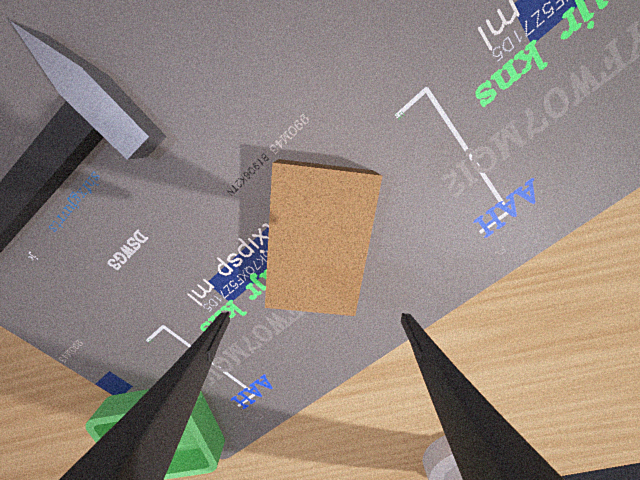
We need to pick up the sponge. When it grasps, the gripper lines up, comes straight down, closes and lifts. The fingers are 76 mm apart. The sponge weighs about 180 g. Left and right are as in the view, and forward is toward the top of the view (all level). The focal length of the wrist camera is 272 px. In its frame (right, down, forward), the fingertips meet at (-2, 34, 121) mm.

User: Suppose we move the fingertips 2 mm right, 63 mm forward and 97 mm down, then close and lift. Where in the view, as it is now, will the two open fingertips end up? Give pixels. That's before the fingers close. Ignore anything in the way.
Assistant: (264, 153) and (374, 155)

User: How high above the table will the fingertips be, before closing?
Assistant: 7 mm

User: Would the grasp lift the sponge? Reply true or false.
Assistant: false

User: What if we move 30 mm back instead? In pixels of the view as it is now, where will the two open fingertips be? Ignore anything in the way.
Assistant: (237, 368) and (394, 368)

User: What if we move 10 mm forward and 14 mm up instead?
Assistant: (215, 317) and (414, 318)

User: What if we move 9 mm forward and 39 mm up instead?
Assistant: (186, 371) and (441, 372)

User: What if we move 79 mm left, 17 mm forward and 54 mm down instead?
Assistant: (122, 237) and (248, 238)
